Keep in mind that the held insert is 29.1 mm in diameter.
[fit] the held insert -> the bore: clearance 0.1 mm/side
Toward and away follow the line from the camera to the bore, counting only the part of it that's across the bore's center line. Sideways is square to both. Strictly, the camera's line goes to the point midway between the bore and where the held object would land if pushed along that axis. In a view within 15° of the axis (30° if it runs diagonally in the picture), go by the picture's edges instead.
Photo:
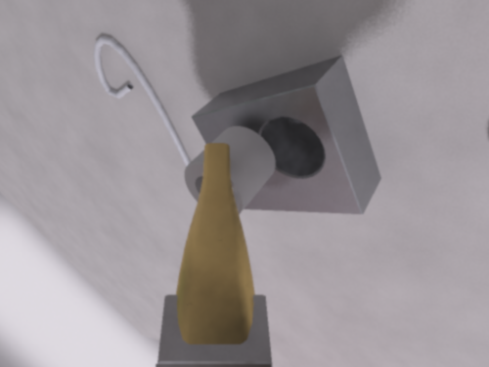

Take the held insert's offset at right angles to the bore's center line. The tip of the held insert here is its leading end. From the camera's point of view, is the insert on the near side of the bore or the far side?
The far side.
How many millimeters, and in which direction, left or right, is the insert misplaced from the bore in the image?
12.7 mm, left
